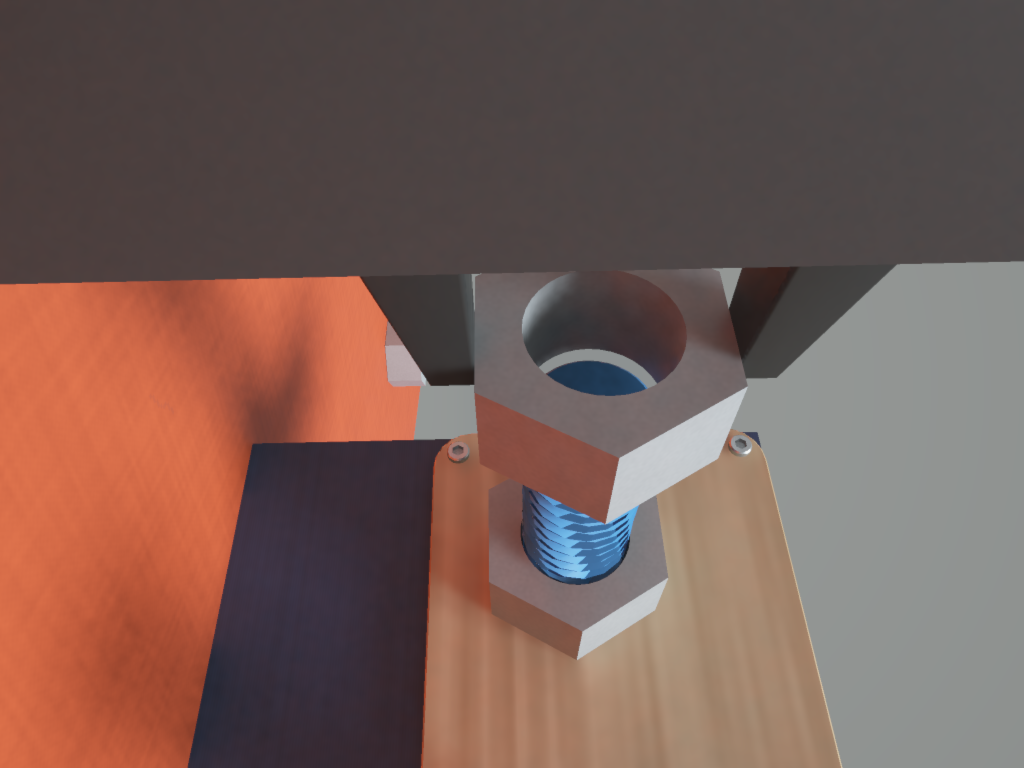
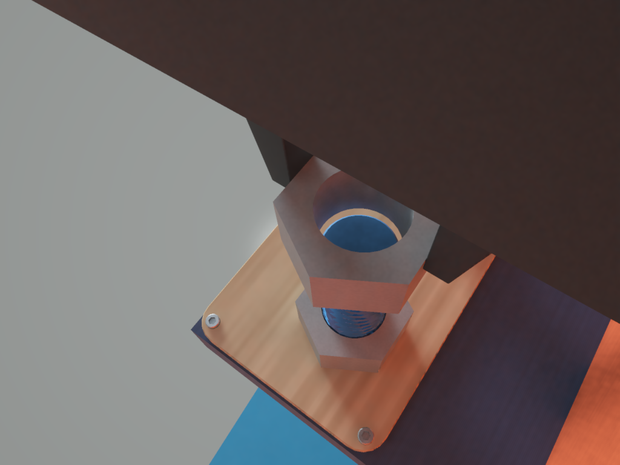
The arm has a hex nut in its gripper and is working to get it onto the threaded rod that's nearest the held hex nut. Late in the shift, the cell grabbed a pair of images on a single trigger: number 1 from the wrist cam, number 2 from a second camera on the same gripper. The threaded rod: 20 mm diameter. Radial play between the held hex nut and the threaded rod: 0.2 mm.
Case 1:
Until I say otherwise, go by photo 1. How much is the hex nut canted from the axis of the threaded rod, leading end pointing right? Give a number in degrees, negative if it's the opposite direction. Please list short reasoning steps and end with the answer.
Leading end at (593, 405)
10 mm back along its center line: (599, 362)
If it were straight, that would be at (599, 362)
The difference has a component of 0.1 px right
At about 7.67 px/mm, that's 0.1 / 7.67 = 0.0 mm
Its rear end leans asin(0.0 / 10) = 0° that way
Answer: 0
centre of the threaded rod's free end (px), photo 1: (591, 411)
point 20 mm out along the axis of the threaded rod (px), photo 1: (604, 320)
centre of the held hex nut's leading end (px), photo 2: (359, 245)
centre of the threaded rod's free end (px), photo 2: (359, 248)
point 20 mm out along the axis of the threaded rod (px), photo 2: (363, 203)
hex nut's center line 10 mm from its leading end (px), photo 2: (361, 224)
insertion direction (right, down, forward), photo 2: [0.05, 0.48, 0.88]
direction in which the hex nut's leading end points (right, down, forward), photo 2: [0.05, 0.48, 0.88]
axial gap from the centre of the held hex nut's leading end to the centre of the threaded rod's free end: 1.5 mm
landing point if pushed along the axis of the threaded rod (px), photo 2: (359, 248)
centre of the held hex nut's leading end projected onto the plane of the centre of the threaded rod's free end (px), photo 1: (592, 411)

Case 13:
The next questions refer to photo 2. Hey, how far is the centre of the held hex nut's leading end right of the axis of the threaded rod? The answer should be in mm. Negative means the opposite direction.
-0.1
